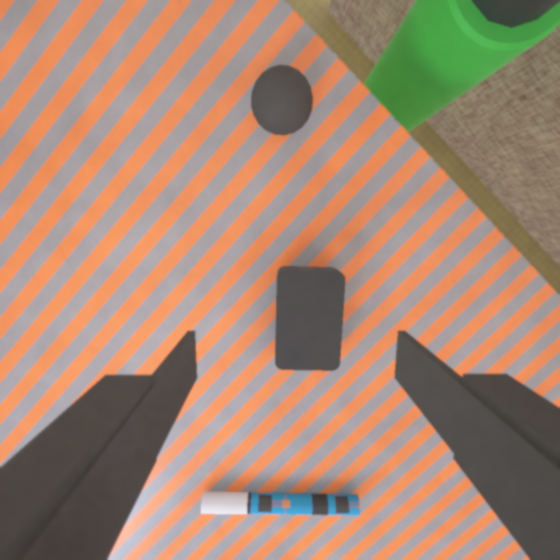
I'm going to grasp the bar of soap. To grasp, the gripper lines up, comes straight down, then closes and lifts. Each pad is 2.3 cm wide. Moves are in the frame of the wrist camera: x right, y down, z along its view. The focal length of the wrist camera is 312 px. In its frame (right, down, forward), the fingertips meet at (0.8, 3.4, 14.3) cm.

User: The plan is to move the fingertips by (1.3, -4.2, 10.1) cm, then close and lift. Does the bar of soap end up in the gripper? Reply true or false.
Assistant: true

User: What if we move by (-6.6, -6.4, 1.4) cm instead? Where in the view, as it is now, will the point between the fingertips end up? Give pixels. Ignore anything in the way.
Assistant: (163, 220)

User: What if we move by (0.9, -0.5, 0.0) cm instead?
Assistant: (316, 342)

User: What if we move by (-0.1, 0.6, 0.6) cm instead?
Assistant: (294, 364)

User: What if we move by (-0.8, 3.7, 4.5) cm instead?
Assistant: (278, 398)
